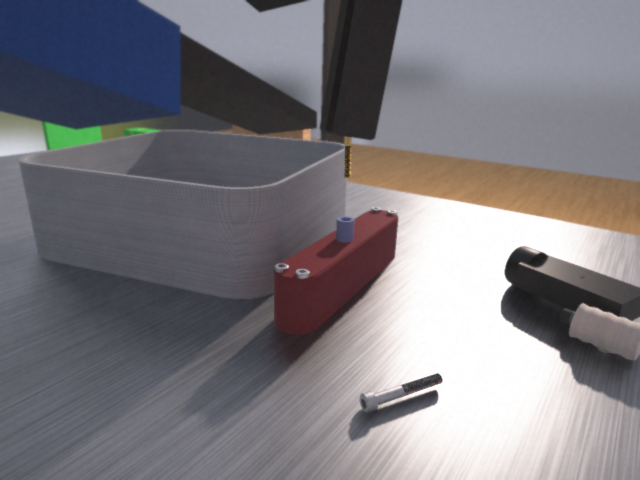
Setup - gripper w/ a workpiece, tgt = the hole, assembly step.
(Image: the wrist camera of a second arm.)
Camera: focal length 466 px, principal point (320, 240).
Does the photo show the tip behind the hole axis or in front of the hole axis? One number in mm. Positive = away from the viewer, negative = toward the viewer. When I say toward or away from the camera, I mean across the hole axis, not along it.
-16
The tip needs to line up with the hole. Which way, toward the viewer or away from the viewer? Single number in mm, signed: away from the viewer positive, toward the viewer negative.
16
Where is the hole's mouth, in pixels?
(345, 219)
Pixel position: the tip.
(347, 177)
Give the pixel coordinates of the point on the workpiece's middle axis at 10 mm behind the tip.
(347, 154)
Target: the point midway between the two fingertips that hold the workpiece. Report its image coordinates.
(346, 136)
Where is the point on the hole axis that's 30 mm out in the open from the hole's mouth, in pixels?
(348, 157)
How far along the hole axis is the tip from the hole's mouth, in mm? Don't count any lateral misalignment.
24 mm
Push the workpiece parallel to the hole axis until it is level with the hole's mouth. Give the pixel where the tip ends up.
(344, 230)
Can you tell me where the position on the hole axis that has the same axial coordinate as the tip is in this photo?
(347, 169)
